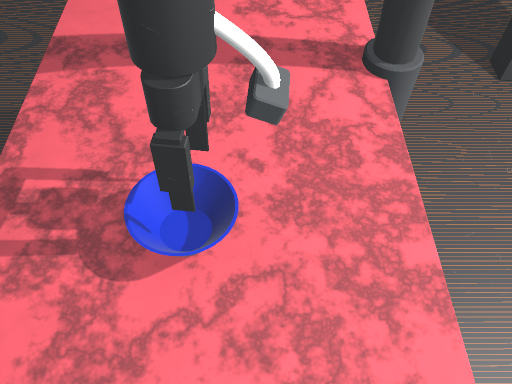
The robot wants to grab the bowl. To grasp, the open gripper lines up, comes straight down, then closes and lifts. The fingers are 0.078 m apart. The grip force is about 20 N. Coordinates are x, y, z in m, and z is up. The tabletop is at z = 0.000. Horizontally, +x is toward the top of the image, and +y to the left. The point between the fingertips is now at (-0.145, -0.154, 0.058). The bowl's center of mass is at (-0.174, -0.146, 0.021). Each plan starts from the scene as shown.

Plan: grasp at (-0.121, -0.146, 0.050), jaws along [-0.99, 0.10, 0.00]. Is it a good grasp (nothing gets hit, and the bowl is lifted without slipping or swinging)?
No

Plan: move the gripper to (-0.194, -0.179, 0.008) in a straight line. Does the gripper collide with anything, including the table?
Yes

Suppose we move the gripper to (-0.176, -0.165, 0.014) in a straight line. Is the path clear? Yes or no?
No
